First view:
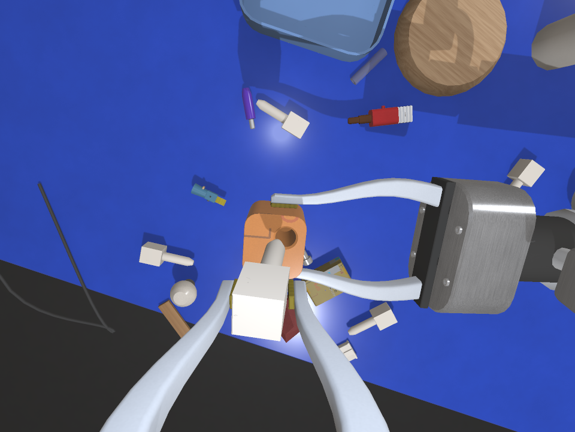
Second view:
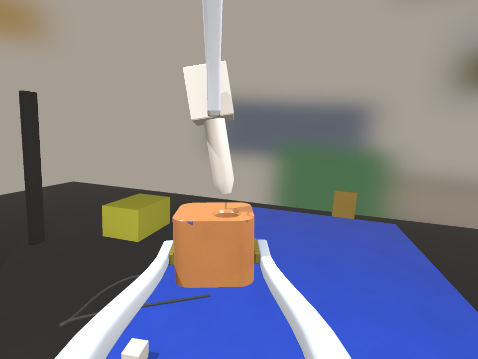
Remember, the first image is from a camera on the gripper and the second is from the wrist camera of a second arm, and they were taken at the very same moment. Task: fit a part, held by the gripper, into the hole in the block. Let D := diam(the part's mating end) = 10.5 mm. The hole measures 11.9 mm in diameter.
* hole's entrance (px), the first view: (285, 237)
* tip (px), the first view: (276, 243)
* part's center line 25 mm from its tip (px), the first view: (270, 268)
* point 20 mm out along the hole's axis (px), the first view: (285, 250)
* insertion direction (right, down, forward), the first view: [0.00, -0.27, 0.96]
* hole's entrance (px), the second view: (226, 213)
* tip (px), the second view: (225, 193)
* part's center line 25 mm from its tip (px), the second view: (217, 143)
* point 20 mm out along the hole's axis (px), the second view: (226, 173)
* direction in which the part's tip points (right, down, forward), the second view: [0.16, 0.99, 0.05]
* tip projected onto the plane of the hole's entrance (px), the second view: (225, 211)
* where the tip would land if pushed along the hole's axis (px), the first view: (277, 238)

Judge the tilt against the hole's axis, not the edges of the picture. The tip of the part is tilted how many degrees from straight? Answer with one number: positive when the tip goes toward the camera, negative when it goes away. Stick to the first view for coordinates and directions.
+8°

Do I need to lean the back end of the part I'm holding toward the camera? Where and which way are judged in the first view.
Yes.

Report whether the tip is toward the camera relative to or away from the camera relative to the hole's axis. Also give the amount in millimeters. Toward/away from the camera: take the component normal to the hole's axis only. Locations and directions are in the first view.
0 mm

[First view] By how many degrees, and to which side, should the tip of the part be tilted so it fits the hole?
6° to the left

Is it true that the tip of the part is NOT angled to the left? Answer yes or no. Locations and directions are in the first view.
yes

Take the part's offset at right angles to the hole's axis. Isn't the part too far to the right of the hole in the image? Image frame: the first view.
No

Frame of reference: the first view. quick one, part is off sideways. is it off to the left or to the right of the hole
to the left

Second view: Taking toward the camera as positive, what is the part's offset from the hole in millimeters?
-5 mm
